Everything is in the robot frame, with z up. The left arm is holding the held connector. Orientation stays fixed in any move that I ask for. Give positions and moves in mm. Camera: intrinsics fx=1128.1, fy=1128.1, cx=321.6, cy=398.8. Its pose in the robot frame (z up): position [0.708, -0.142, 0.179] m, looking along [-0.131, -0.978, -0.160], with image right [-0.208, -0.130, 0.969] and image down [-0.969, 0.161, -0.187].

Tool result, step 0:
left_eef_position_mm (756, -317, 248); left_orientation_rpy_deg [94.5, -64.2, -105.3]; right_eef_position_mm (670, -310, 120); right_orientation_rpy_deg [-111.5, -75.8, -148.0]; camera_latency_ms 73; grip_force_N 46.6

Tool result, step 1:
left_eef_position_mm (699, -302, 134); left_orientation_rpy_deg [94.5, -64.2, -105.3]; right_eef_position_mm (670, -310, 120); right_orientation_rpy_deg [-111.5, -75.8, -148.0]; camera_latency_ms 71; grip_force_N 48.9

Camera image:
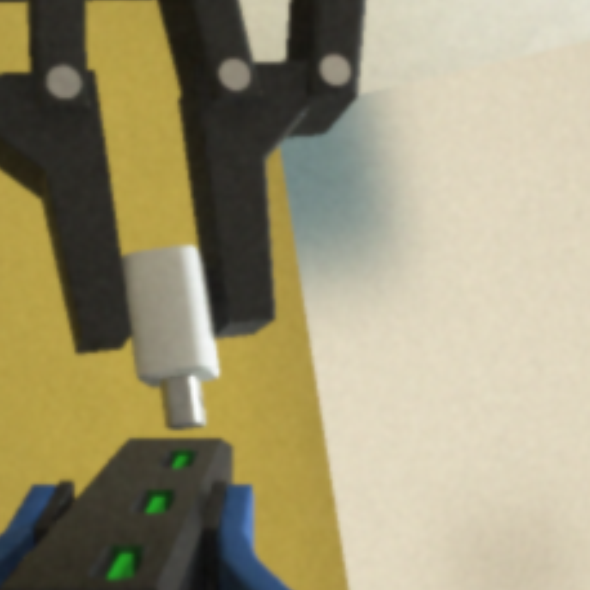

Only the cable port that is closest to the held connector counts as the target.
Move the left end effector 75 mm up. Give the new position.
(699, -302, 209)
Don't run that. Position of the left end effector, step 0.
(756, -317, 248)
